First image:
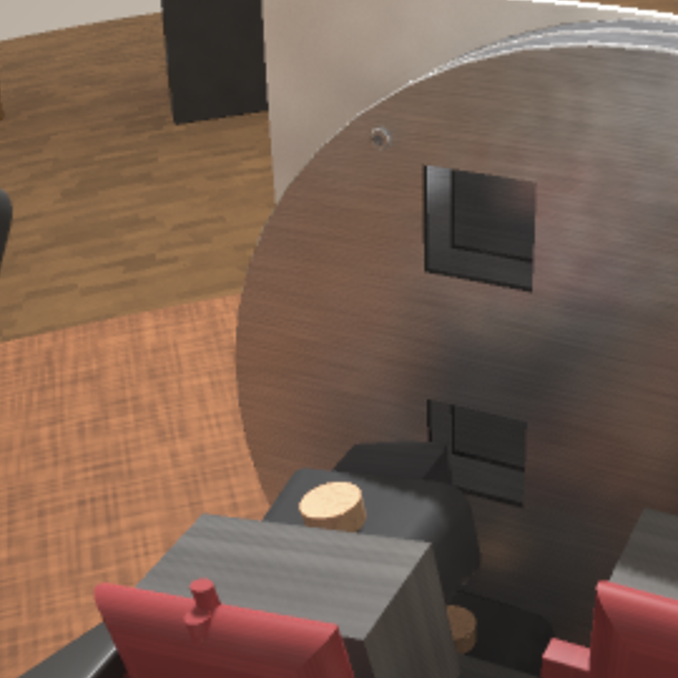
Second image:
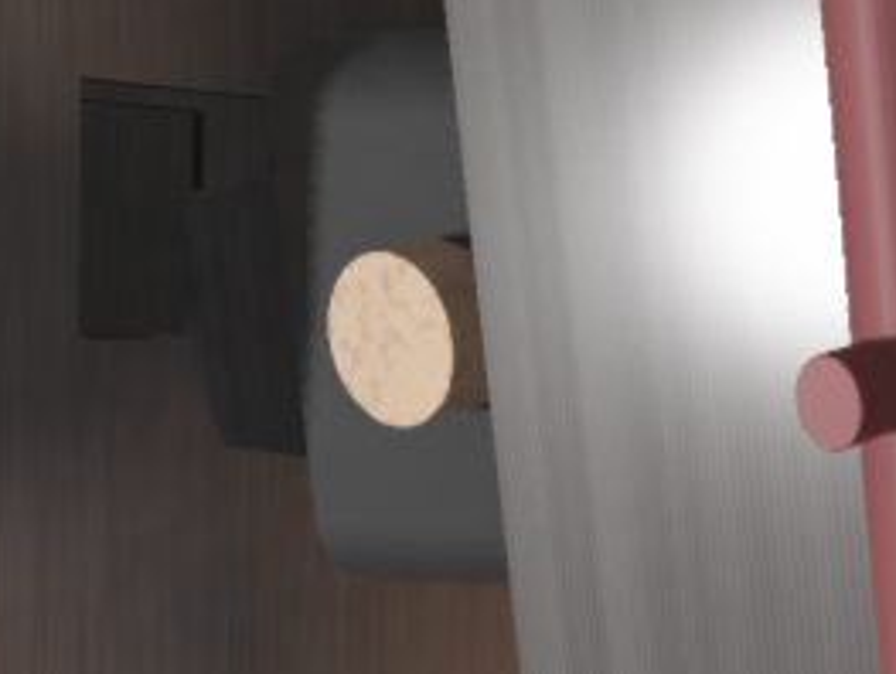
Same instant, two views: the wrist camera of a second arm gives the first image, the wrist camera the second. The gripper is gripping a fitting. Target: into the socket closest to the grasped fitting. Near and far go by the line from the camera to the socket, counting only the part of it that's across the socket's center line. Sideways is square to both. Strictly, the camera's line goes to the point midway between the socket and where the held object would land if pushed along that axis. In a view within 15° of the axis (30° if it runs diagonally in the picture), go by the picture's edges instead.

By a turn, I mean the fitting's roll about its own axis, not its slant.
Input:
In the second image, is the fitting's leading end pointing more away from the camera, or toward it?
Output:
Away
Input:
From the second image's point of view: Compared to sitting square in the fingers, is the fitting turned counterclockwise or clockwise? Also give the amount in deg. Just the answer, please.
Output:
10° counterclockwise
